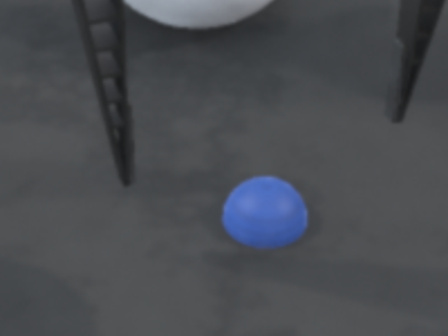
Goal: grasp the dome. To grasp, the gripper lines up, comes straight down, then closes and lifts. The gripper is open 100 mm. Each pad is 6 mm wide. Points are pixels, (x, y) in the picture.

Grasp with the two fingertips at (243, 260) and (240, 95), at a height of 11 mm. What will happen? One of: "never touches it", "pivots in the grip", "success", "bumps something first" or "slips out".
slips out
